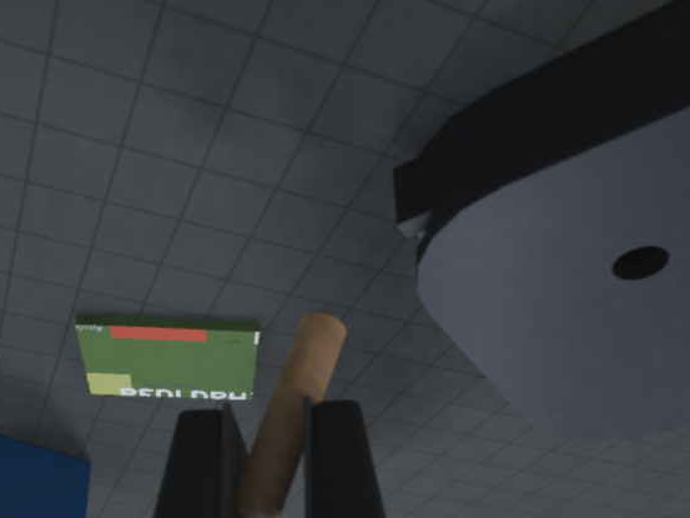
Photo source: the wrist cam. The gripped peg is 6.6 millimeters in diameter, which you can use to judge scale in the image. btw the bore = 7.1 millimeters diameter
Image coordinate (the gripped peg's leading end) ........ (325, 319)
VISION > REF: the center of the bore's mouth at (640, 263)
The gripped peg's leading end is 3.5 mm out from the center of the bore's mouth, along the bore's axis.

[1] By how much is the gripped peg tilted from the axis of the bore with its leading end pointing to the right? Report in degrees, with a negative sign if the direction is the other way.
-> 19
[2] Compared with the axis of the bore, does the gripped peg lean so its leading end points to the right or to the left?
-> right
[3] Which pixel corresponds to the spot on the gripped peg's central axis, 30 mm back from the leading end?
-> (253, 513)
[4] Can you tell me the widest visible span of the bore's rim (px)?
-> 60 px
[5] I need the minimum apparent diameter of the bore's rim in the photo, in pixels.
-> 31 px
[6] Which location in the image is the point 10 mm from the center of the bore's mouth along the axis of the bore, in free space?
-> (654, 327)
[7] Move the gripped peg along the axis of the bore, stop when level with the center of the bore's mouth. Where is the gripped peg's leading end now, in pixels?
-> (325, 299)
